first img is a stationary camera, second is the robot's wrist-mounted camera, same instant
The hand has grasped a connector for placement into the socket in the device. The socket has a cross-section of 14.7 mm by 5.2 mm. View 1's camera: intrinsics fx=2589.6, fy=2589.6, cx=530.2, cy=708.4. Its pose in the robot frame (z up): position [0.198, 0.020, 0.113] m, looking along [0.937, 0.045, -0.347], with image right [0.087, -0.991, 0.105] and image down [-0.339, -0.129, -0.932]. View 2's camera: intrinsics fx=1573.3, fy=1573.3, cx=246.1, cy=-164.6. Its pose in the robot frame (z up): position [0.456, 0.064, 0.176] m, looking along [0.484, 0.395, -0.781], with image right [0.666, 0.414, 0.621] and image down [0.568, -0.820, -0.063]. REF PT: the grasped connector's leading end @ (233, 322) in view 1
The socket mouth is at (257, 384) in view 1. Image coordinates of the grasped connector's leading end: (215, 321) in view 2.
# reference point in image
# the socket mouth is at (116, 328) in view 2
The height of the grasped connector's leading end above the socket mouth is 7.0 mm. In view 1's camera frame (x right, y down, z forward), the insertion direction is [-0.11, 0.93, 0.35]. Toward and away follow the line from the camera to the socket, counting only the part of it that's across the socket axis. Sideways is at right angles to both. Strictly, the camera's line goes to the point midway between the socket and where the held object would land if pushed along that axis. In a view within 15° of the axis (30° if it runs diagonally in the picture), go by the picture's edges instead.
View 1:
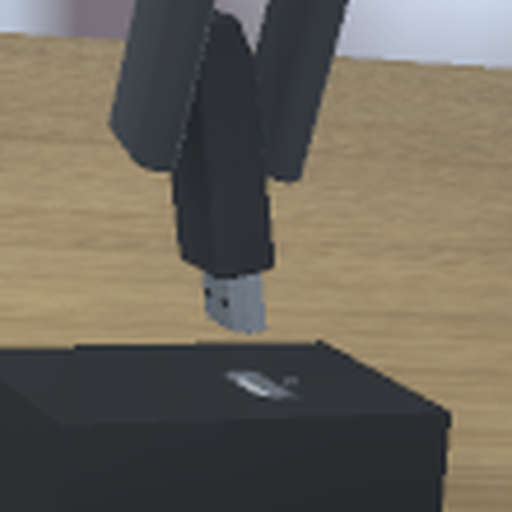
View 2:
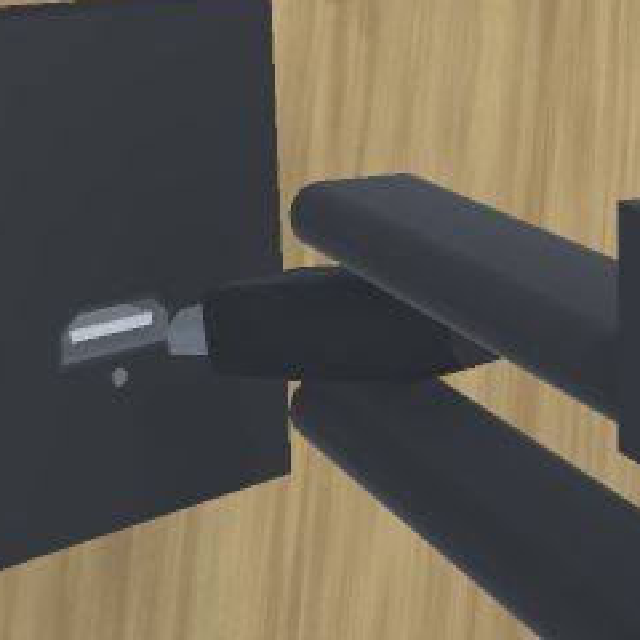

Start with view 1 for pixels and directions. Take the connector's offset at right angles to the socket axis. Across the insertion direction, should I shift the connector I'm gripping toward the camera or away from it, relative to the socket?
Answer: I should shift it toward the camera.
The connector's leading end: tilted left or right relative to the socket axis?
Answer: right
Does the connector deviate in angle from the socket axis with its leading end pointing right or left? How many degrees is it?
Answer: 10° right
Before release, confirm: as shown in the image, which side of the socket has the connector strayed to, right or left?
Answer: Left
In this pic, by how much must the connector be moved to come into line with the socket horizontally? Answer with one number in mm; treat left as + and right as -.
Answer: -4 mm
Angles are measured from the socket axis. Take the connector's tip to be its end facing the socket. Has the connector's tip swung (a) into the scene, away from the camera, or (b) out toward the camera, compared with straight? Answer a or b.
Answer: a
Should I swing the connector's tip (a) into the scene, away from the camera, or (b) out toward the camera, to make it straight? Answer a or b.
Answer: b
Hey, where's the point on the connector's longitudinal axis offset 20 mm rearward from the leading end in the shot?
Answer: (219, 189)
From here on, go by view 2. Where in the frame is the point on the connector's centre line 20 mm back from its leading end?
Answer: (327, 320)
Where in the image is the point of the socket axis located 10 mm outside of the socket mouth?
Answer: (166, 345)
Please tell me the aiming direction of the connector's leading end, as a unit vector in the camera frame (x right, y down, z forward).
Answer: [-0.60, 0.24, 0.76]
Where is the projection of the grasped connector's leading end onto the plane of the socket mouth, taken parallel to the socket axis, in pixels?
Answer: (179, 311)
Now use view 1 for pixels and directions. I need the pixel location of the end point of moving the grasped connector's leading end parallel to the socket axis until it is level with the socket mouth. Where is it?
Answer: (230, 369)
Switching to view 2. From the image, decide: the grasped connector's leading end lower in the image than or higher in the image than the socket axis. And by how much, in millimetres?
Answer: 4 mm higher
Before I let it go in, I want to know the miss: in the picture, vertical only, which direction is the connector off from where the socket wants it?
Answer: Up
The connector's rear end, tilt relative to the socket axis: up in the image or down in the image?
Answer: up
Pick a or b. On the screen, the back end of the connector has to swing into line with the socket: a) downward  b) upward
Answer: a
